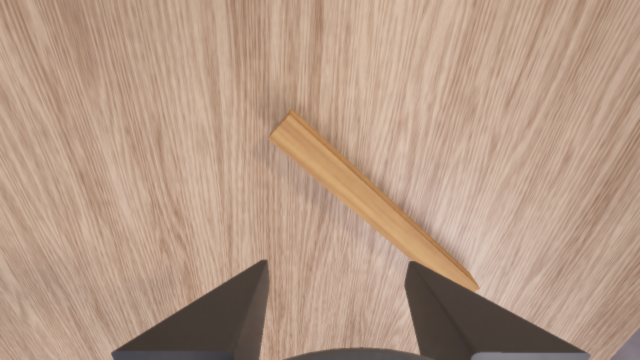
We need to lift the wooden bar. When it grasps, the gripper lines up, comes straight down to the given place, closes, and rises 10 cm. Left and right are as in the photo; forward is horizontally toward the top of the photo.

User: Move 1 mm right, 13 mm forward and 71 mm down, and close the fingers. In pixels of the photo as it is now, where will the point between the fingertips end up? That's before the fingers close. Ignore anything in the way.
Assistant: [333, 174]

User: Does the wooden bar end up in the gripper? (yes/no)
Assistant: no
